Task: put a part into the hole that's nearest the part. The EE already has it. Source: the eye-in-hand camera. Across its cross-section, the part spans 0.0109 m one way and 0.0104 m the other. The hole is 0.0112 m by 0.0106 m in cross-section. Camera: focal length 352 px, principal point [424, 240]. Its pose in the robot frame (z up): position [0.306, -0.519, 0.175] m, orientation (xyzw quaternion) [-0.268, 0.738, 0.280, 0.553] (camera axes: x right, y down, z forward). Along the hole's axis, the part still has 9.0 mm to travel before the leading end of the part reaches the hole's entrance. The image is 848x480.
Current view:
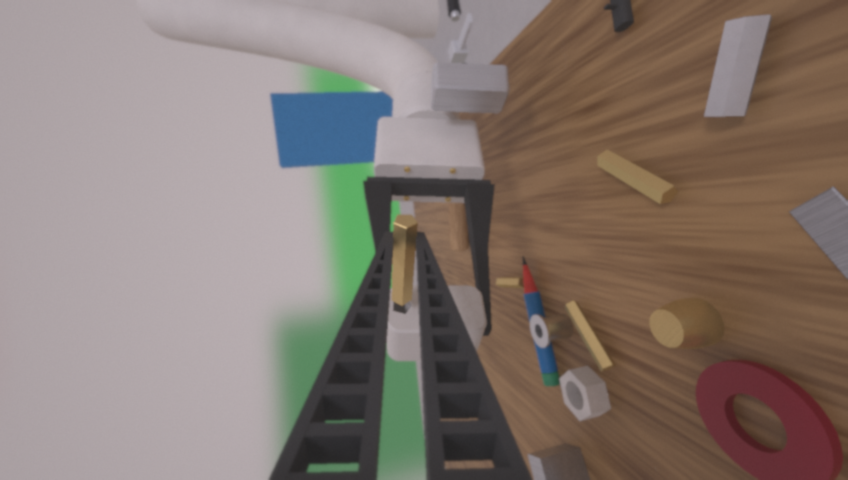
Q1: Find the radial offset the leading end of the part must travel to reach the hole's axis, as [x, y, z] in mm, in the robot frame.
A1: [1.3, 0.0, -0.7]
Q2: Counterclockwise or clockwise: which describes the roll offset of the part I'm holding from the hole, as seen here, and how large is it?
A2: Clockwise, 14°.
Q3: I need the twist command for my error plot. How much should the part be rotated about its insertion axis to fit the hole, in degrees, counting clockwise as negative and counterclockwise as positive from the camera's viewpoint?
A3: 14°
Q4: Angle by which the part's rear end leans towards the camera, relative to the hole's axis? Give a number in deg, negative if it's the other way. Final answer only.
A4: -7
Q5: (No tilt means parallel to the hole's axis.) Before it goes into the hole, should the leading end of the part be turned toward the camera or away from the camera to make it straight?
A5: away
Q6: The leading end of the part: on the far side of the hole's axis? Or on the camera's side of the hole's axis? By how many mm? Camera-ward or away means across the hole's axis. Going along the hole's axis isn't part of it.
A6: camera's side, 1.5 mm
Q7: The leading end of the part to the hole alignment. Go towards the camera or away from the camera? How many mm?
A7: away, 1.5 mm
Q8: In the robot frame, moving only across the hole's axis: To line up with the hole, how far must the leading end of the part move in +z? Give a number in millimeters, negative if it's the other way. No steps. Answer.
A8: -0.7
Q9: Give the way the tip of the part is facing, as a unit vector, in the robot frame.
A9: [-0.11, 0.99, 0.02]
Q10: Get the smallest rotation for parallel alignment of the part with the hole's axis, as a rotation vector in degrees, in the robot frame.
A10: [-3, 0, -6]
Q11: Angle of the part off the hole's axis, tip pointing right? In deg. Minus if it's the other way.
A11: -1
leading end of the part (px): [401, 297]
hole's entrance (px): [402, 305]
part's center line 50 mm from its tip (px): [405, 223]
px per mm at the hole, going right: 1.8
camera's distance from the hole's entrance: 20.2 cm
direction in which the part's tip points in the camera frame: [-0.07, 0.77, 0.63]
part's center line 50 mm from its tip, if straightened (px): [402, 232]
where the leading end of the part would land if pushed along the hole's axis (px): [401, 307]
